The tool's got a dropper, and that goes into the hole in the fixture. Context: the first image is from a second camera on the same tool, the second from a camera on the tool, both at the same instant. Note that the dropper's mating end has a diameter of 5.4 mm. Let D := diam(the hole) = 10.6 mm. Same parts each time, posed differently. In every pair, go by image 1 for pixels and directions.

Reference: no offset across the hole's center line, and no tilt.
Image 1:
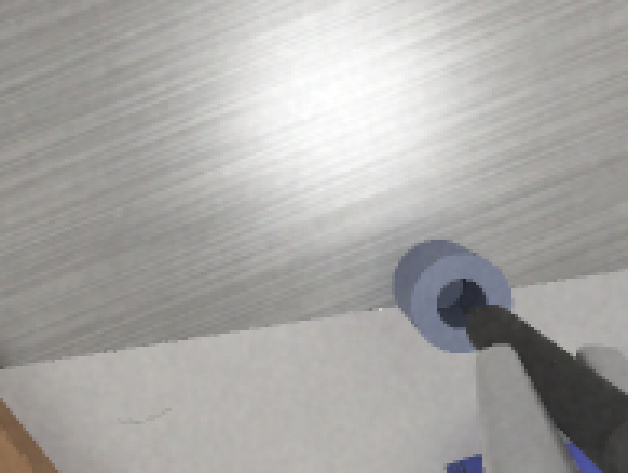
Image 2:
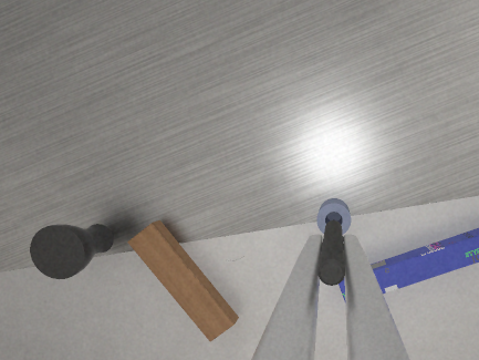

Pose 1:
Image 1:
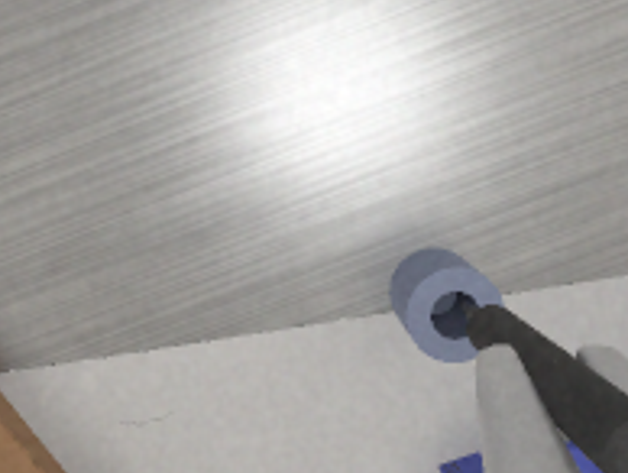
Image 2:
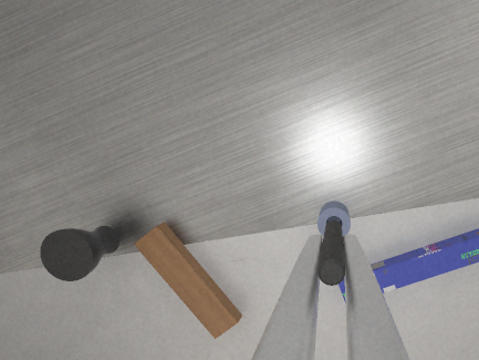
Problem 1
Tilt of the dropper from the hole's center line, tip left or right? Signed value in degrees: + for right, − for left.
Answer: 0
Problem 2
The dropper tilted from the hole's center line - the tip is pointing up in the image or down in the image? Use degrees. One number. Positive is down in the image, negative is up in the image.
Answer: 2
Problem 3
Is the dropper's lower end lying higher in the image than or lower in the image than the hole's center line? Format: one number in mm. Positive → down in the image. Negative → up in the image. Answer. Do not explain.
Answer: -4
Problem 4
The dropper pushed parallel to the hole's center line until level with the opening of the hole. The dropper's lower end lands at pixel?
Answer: (456, 298)
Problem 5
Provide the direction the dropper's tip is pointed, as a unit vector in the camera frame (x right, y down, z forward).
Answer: [0.02, -0.12, 0.99]

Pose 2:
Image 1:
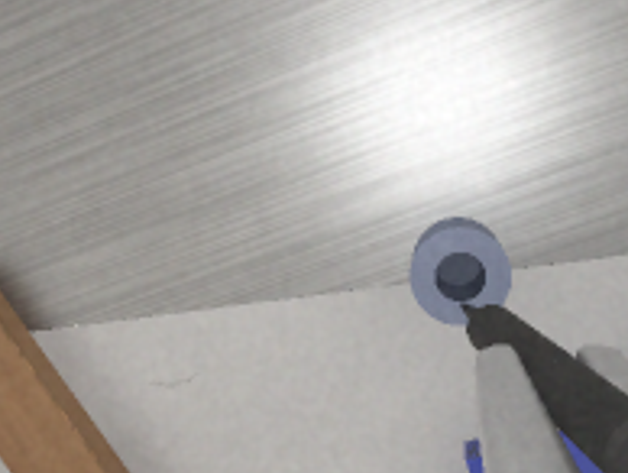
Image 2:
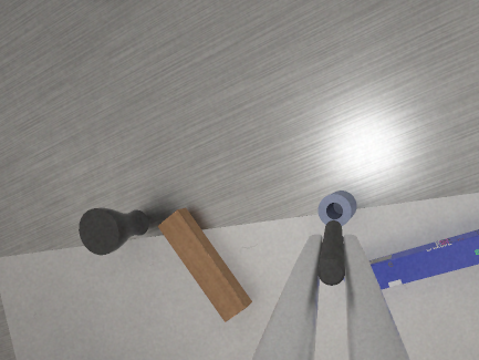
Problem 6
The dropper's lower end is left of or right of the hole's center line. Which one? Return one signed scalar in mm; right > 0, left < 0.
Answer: 0
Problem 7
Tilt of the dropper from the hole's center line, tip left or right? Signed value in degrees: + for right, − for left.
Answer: -11
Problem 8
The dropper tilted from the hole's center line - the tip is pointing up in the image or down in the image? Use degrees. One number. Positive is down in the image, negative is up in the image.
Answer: -1
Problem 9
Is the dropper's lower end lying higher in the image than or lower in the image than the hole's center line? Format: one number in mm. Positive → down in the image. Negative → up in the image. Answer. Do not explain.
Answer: 5
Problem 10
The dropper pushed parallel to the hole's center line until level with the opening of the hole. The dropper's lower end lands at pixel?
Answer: (461, 301)
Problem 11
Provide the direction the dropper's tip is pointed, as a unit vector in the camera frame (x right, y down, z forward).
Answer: [0.02, -0.12, 0.99]

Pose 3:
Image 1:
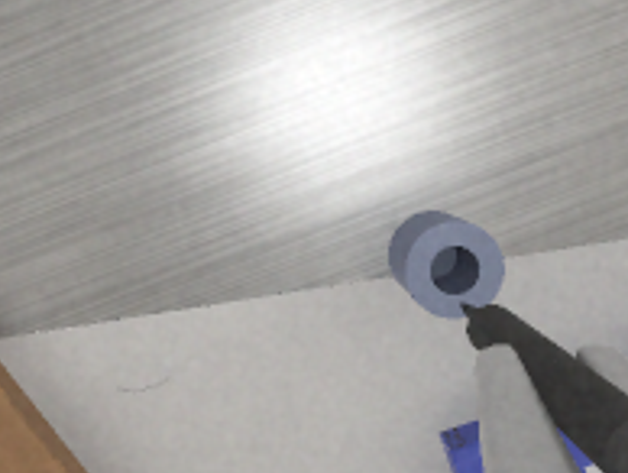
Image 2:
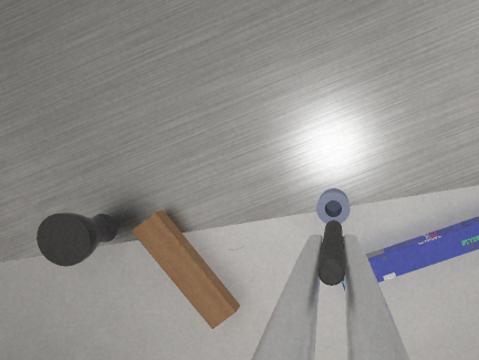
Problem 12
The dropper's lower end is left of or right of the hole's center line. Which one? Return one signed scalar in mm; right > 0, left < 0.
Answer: 0
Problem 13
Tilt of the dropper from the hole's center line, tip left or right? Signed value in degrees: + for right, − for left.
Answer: 0
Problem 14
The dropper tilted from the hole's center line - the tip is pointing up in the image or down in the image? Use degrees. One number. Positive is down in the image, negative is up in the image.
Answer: 0
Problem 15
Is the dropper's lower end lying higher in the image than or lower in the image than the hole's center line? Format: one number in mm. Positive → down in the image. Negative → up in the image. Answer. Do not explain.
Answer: 6
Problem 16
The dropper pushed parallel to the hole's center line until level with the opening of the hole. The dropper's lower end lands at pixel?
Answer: (455, 299)
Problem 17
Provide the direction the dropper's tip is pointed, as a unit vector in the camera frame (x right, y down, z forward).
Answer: [0.02, -0.12, 0.99]

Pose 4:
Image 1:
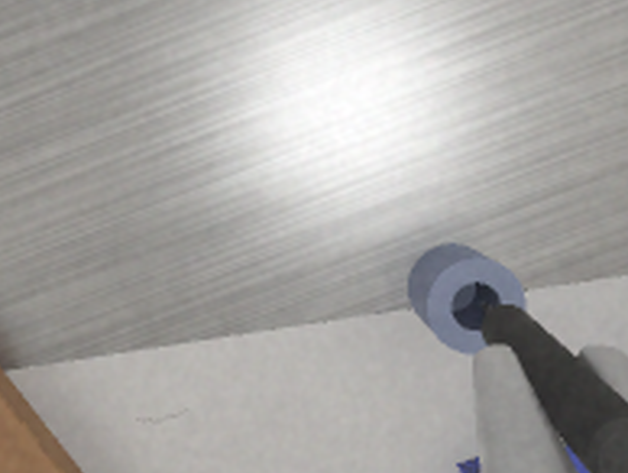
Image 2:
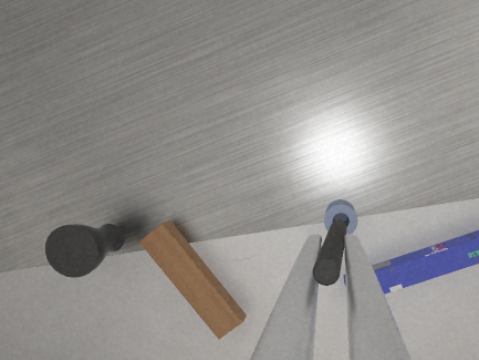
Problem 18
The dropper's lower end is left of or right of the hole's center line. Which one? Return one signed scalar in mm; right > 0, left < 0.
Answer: 0
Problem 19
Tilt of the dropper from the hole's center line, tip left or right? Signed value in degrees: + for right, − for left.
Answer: 4
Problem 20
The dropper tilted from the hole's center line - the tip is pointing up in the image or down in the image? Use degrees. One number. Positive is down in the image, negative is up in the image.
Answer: 0
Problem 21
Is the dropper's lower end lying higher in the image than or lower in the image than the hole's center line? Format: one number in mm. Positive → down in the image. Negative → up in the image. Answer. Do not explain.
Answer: -2
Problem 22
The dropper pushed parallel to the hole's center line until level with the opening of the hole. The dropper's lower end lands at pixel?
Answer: (476, 298)
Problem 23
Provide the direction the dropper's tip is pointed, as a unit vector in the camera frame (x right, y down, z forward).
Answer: [0.09, -0.12, 0.99]
